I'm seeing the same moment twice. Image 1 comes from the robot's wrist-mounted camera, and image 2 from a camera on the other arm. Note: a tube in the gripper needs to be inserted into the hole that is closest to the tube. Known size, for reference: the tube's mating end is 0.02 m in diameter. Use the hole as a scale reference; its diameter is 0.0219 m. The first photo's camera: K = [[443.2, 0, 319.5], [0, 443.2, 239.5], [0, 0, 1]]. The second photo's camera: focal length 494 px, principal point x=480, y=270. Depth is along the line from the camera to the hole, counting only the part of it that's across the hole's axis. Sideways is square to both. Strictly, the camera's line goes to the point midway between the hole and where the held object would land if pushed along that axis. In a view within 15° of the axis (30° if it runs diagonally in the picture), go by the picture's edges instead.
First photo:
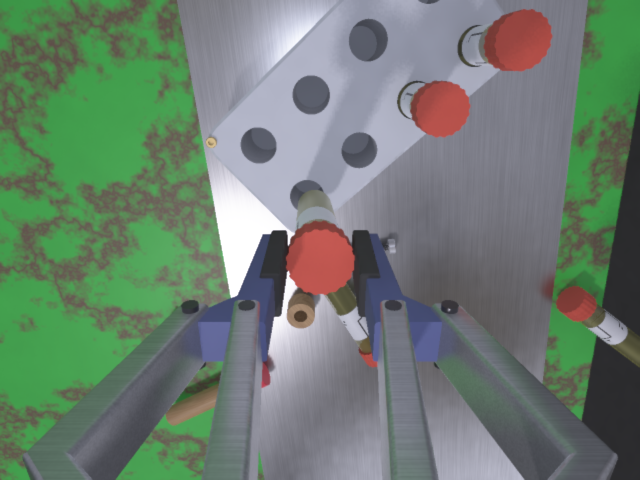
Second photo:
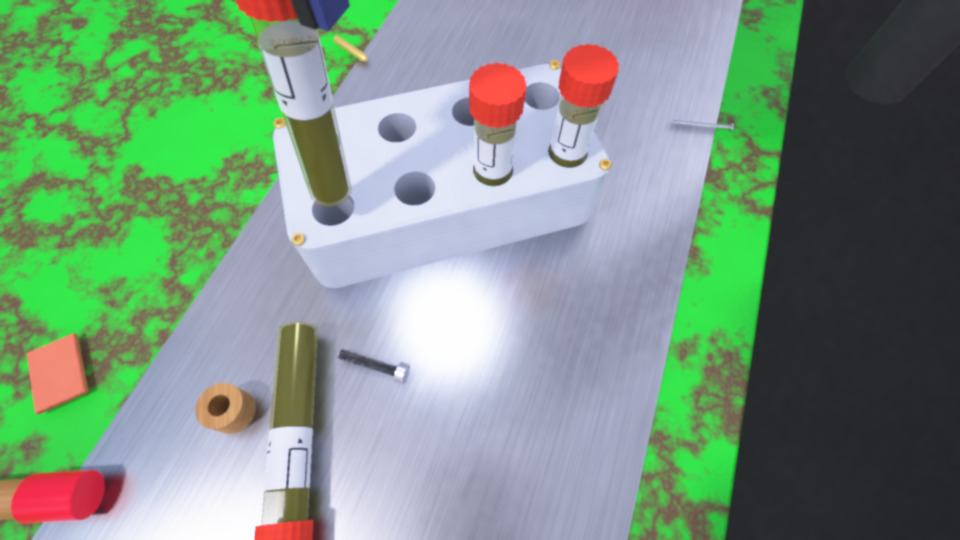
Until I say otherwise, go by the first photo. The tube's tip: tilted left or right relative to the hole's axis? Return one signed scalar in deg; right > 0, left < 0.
-1

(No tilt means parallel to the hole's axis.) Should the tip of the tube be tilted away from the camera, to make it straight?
No
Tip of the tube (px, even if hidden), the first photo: x=314, y=206
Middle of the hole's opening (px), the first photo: x=307, y=196
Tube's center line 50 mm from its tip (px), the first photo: x=316, y=225
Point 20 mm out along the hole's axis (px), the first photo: x=306, y=206
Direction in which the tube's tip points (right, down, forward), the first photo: [-0.03, -0.26, 0.96]
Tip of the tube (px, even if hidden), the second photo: x=330, y=191
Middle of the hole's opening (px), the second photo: x=333, y=207
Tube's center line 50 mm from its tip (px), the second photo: x=308, y=109
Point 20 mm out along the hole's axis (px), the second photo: x=322, y=184
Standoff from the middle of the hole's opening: 18.3 mm
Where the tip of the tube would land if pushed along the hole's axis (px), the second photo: x=340, y=212
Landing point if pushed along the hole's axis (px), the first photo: x=314, y=197
